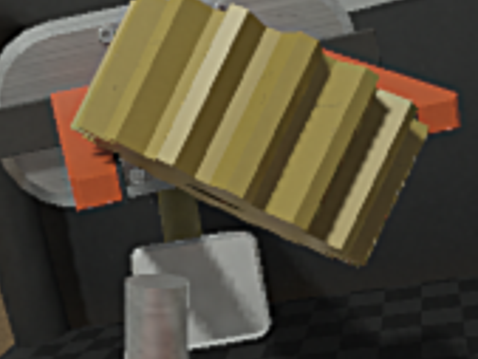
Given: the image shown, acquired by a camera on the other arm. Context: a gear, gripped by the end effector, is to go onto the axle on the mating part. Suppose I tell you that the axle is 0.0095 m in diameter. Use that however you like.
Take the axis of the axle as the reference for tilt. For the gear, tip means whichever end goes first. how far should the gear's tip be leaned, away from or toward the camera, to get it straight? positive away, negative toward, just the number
+10°

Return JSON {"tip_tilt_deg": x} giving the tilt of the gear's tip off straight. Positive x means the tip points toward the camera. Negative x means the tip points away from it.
{"tip_tilt_deg": 10}

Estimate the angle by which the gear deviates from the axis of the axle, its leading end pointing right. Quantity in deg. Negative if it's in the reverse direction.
-24

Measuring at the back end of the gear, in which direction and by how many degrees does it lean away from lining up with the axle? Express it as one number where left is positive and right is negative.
-24°

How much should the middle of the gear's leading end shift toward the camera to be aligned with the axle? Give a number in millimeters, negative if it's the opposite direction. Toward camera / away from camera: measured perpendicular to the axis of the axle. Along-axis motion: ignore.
1.9

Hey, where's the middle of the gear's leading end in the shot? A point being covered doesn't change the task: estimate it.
(214, 197)

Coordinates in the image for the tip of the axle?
(157, 280)

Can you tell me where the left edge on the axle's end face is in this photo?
(126, 280)

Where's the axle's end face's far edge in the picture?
(158, 273)

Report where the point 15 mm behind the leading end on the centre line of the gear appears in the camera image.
(257, 107)

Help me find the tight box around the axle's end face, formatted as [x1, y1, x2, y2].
[126, 273, 189, 288]

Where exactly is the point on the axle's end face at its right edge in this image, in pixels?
(189, 281)

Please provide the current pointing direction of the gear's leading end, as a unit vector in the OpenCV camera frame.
[-0.43, 0.90, -0.01]

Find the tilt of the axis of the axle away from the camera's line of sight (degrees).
76

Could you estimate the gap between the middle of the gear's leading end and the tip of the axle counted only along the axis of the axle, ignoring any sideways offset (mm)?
12.5

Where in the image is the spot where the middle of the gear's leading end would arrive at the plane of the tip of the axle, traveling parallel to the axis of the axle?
(212, 279)

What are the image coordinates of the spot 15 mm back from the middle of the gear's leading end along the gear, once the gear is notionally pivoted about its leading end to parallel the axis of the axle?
(217, 96)

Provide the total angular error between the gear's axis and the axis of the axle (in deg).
26
